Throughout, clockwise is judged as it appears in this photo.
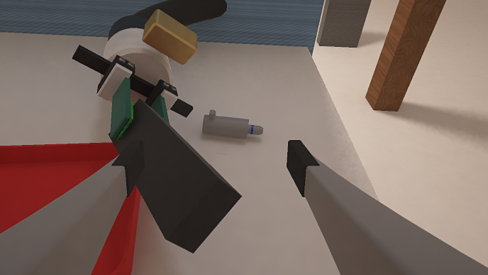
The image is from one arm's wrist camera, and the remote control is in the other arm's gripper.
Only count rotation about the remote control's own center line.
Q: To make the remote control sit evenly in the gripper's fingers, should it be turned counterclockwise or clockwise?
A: counterclockwise
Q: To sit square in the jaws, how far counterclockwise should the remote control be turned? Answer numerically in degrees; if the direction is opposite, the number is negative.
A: 13
